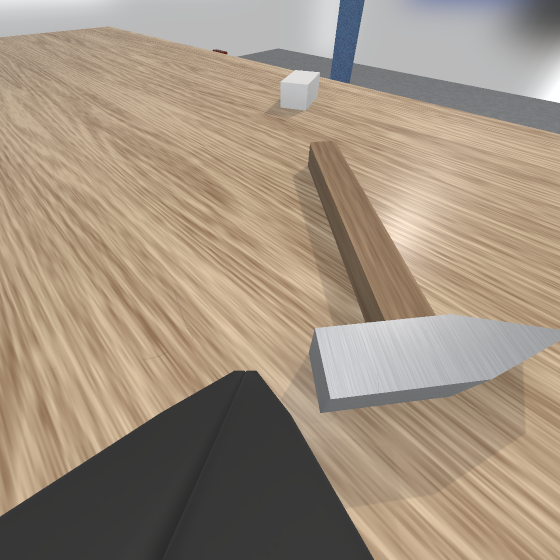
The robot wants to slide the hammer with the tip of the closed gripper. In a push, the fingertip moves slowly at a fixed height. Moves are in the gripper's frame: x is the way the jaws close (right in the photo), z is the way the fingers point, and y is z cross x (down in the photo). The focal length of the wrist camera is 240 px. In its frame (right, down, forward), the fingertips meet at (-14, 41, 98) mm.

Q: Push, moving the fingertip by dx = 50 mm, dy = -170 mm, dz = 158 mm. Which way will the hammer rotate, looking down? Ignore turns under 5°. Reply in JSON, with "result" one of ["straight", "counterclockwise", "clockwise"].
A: {"result": "straight"}

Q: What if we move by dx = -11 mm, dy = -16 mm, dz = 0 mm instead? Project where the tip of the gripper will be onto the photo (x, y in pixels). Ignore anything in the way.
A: (218, 342)

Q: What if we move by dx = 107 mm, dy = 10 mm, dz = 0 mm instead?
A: (505, 401)
